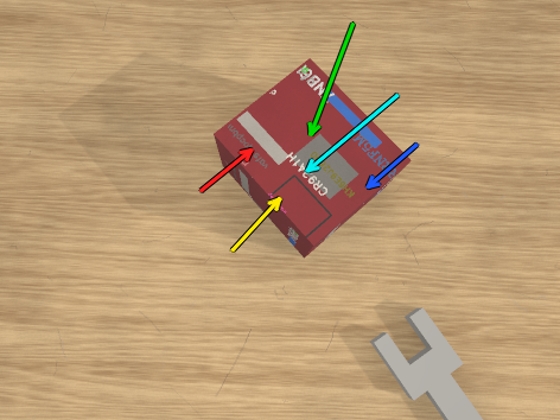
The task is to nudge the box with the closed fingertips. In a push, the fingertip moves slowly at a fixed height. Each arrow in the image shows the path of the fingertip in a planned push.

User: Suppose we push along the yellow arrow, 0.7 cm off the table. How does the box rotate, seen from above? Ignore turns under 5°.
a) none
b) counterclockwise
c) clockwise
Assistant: a
